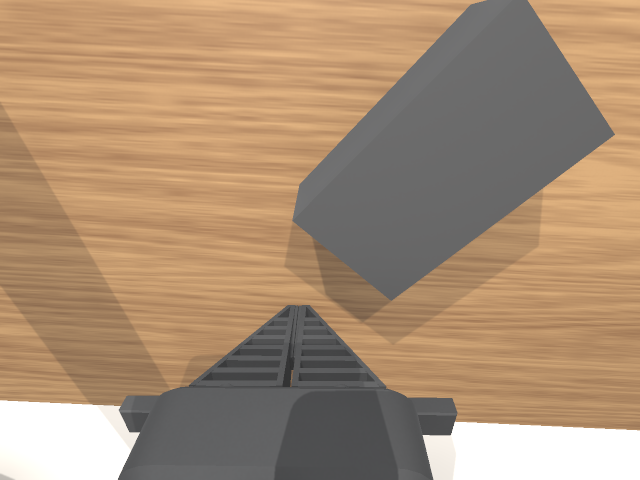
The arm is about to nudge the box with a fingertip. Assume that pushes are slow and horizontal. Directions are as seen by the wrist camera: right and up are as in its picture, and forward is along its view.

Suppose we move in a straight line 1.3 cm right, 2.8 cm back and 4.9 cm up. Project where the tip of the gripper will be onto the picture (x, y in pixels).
(330, 194)

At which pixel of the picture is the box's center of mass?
(427, 164)

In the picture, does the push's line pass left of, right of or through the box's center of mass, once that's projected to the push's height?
Left of it

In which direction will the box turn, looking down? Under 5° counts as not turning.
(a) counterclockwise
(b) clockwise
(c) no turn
b

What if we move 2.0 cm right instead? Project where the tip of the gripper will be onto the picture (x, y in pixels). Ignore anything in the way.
(343, 311)
